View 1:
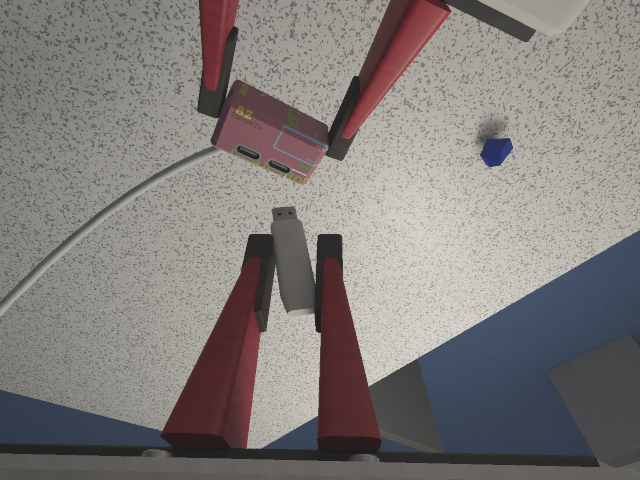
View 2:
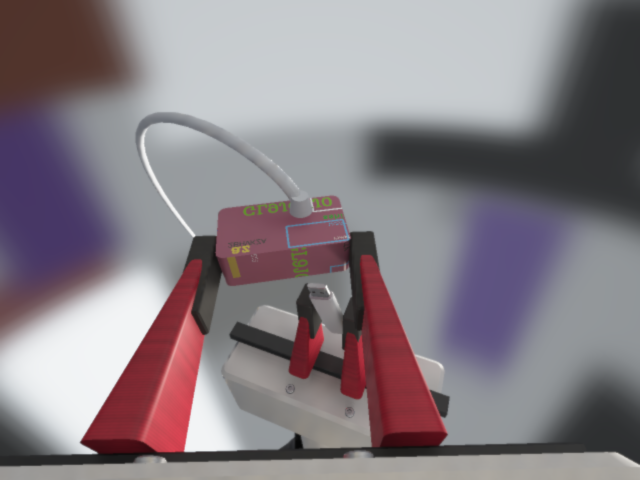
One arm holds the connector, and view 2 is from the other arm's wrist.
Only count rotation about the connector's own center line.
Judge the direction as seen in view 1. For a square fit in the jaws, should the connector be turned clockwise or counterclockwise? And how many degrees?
7° counterclockwise

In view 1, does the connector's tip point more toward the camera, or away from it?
Away
